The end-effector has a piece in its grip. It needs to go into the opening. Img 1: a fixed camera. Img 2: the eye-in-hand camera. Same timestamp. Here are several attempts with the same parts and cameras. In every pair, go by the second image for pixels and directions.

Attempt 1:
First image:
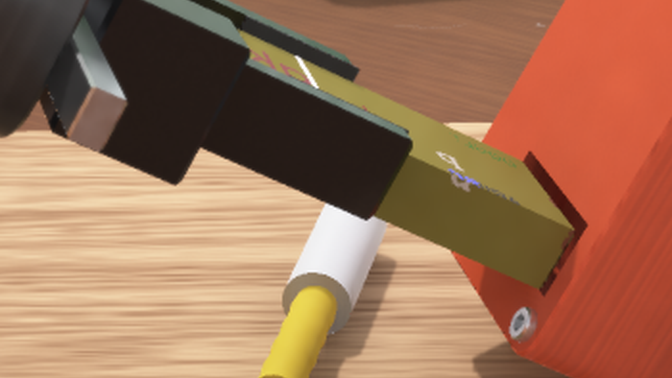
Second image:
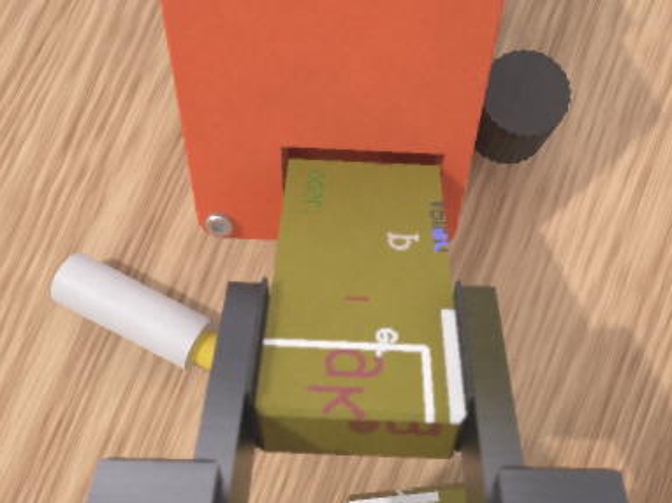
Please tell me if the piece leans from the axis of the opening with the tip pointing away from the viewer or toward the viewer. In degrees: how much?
0 degrees

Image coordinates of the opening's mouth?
[361, 180]

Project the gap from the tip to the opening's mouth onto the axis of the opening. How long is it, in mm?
0.2 mm

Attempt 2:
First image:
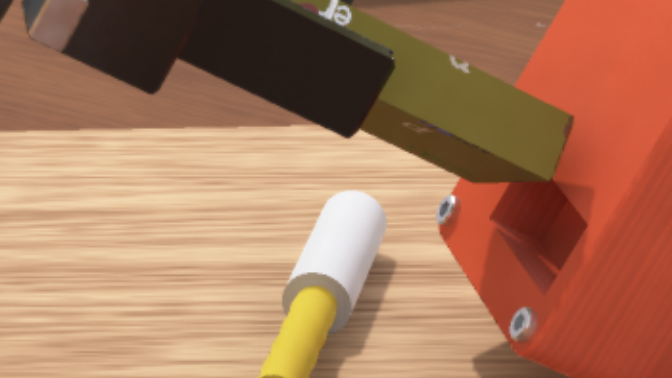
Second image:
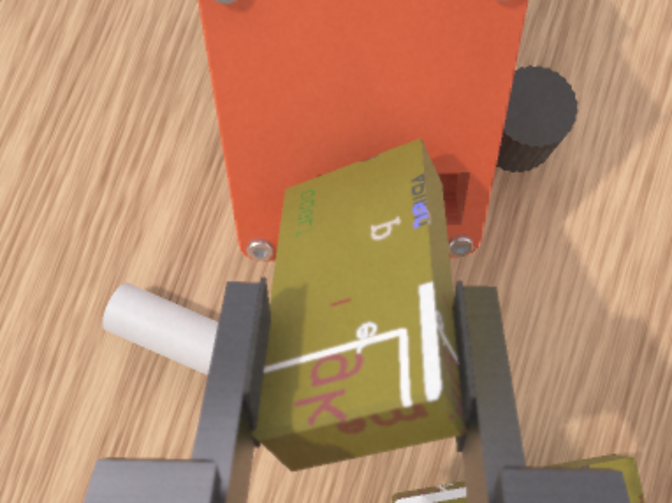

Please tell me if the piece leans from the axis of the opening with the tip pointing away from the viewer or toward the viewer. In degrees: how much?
0 degrees

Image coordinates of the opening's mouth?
[392, 201]

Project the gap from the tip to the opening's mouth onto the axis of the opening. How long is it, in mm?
5.4 mm

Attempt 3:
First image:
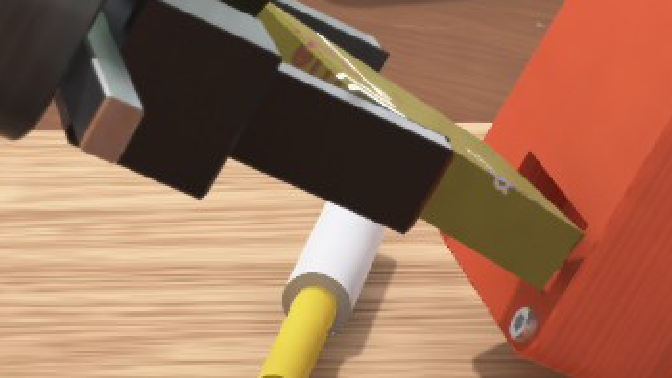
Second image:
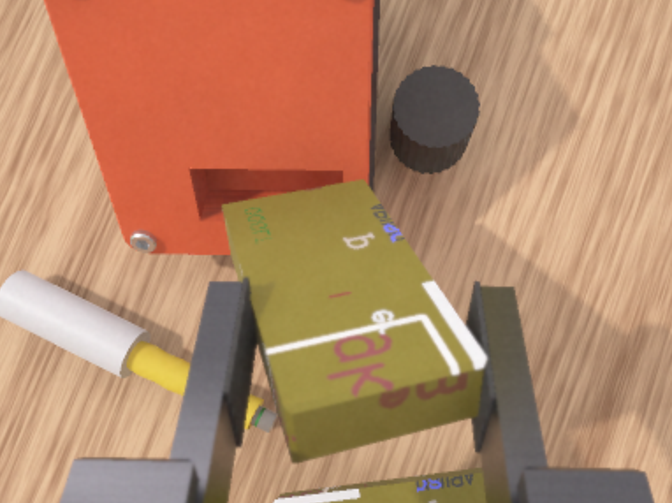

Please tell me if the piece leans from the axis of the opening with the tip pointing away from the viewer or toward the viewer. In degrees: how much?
away, 14 degrees

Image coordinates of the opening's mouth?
[268, 197]

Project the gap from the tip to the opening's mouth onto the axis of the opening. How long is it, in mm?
7.3 mm

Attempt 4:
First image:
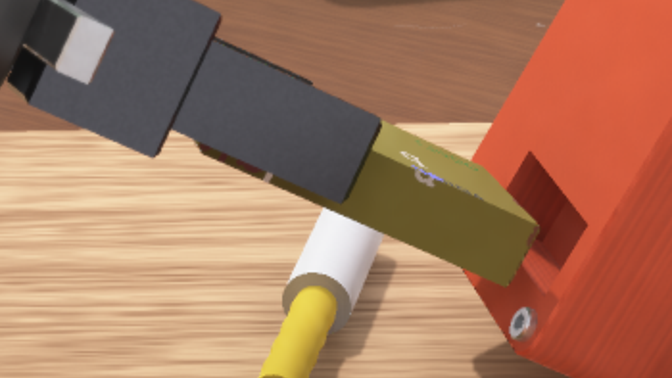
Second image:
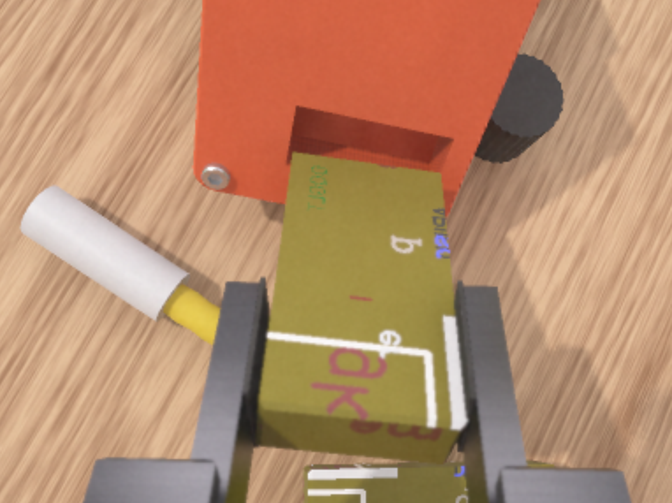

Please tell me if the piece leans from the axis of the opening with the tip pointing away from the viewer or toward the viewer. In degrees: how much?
0 degrees

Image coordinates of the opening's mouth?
[368, 152]

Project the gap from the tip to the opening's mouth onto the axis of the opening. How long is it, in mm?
6.2 mm
